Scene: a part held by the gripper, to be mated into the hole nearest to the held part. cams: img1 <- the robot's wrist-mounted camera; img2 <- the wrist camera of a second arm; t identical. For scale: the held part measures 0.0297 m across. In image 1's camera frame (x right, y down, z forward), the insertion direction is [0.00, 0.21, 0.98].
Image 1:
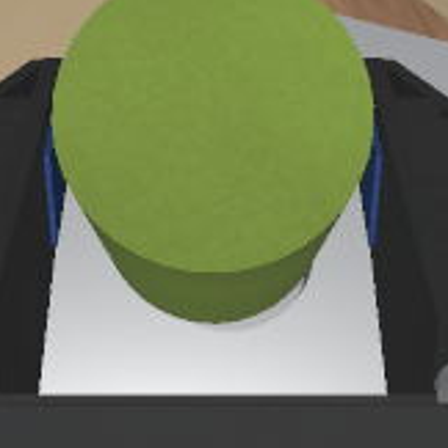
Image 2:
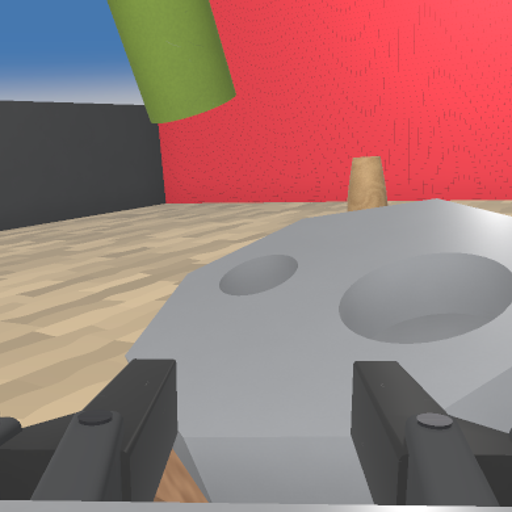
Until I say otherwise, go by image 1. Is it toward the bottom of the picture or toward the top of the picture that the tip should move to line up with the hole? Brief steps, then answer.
Tip at (212, 213), hole at (229, 246)
Gap along the axis ≈ 66.8 mm
Pushed straight in, it lands at (212, 272)
Its miss has a component of 26.3 px toward the bottom of the picture
Scale that way ≈ 5.34 px/mm
Offset = 26.3 / 5.34 = 4.9 mm
Answer: Up
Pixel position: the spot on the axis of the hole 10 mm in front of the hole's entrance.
(230, 238)
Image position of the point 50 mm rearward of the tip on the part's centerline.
(212, 130)
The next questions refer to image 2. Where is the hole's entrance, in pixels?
(258, 274)
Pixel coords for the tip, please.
(193, 107)
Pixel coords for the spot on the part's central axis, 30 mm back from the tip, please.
(161, 10)
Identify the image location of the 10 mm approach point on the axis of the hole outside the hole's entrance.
(250, 251)
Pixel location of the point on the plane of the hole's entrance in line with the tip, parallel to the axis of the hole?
(250, 281)
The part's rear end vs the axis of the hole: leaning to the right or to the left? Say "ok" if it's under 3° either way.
ok
